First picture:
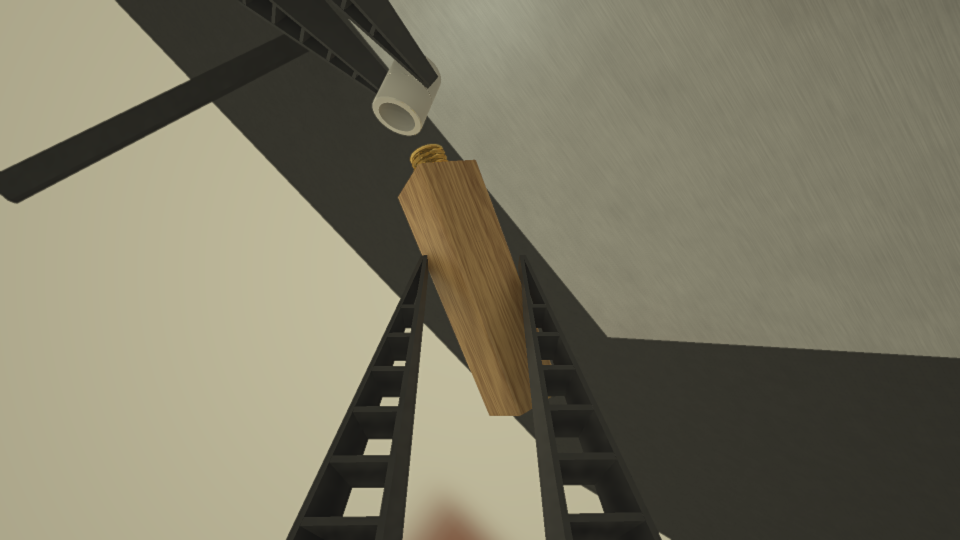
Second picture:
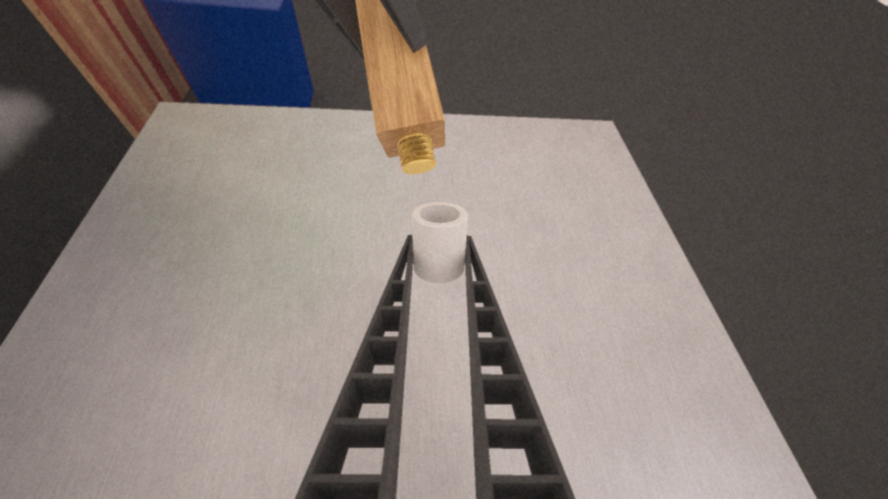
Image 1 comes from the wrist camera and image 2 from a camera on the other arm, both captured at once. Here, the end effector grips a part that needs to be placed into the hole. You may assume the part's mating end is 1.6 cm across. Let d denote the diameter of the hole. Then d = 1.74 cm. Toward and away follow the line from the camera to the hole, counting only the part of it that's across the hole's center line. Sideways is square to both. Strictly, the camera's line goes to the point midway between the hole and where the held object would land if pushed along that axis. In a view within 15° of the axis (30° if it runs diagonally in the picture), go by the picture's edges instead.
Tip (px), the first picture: (426, 153)
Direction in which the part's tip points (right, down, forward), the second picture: [0.20, 0.98, -0.09]
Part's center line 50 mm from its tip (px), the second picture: (398, 63)
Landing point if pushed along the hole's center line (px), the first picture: (436, 129)

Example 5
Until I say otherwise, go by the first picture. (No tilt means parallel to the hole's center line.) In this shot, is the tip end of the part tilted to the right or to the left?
It's tilted to the left.

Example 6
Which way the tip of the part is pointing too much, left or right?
It points too much to the left.
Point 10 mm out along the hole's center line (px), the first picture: (388, 134)
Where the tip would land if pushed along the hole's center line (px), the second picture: (420, 197)
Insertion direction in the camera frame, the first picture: [0.29, -0.91, 0.31]
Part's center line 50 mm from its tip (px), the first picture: (466, 256)
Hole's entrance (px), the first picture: (396, 117)
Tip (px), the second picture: (419, 168)
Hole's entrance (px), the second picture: (439, 213)
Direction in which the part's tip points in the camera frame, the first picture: [-0.36, -0.92, 0.15]
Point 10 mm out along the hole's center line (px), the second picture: (440, 191)
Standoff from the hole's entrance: 13.7 mm

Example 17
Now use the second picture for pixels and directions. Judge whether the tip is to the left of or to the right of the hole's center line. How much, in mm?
Left, 8.7 mm
